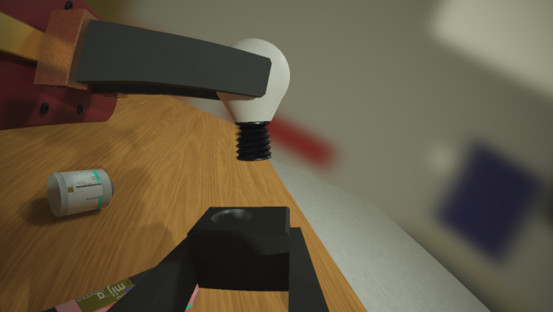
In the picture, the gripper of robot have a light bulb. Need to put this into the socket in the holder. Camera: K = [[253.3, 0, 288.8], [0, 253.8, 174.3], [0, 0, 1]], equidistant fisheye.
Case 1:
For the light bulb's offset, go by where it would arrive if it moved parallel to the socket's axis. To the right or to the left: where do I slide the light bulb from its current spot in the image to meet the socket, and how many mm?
To the left, 11.5 mm
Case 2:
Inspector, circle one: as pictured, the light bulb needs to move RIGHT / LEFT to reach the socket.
Left
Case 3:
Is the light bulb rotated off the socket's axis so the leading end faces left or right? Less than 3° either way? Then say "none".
none
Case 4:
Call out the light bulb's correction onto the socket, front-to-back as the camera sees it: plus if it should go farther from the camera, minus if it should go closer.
-15.2 mm
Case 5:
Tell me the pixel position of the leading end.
[253, 158]
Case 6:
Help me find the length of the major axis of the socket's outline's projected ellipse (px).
41 px
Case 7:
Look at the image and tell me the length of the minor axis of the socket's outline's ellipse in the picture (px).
15 px
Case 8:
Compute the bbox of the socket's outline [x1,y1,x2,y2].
[211, 209, 252, 224]
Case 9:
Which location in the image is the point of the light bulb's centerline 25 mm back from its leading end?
[251, 103]
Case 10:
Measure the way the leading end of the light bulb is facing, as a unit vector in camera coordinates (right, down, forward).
[0.02, 0.97, 0.23]
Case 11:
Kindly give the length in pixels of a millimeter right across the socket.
2.3
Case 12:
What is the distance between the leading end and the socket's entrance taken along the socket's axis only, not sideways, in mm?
21.6 mm
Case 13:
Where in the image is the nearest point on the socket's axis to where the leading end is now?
[227, 166]
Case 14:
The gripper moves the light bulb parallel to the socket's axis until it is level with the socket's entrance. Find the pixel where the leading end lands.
[256, 202]
